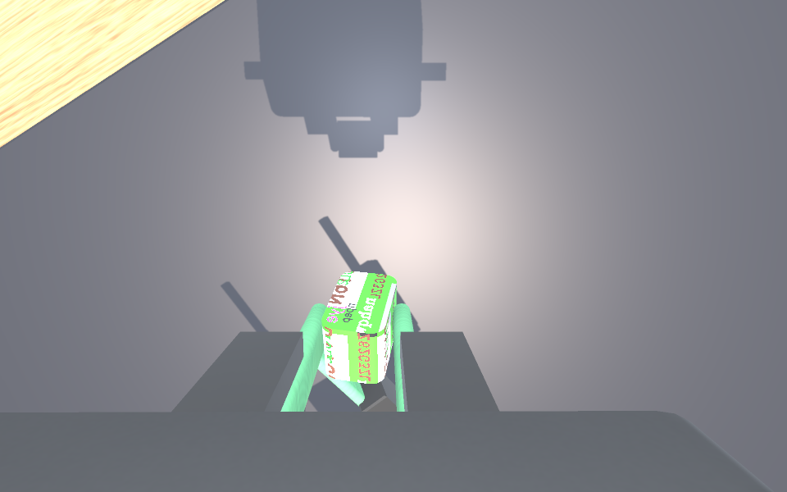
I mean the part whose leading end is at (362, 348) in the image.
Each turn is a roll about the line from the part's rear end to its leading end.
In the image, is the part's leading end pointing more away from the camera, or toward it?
Away
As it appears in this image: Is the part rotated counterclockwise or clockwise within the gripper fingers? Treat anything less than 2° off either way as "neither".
Clockwise
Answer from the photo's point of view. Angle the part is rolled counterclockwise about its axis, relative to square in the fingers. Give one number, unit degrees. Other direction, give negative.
-10
